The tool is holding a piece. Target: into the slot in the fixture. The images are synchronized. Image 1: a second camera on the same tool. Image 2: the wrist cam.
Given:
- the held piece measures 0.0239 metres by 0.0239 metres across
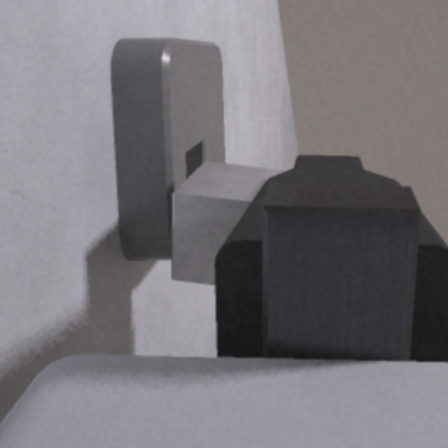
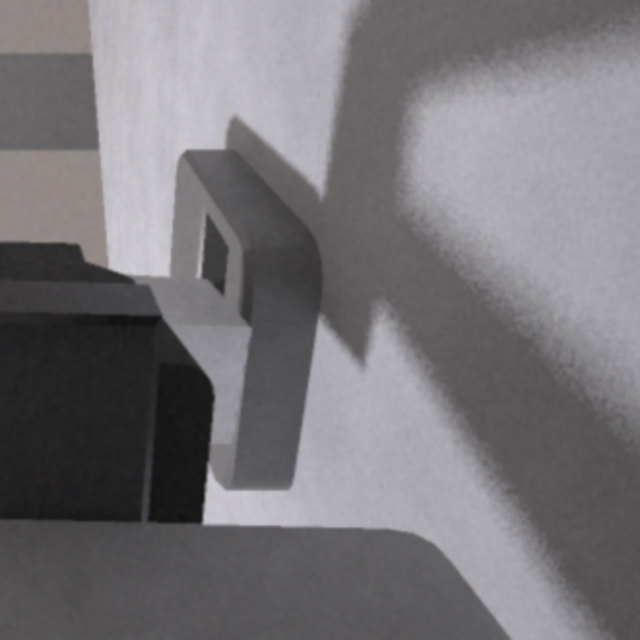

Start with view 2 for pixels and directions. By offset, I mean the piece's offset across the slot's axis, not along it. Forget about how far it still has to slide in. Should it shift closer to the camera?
No

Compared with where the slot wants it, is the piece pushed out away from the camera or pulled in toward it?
Pulled in

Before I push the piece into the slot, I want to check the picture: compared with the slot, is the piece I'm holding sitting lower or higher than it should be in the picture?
lower

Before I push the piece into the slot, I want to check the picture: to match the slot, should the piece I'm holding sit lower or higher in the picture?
higher

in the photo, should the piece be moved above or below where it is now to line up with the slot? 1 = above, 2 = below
1

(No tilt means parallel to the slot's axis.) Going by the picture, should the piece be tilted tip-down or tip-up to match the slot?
tip-up

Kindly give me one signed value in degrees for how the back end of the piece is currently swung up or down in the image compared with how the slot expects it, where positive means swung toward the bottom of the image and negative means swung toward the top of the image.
-3°

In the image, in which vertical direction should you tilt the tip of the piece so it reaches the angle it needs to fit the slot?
Up

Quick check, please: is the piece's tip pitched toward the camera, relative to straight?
No

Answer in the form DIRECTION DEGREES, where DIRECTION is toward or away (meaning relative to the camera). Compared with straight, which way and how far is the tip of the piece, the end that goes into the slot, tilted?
away 7

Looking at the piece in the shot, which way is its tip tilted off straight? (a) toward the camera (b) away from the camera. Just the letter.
b

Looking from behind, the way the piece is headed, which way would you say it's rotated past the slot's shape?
Counterclockwise.
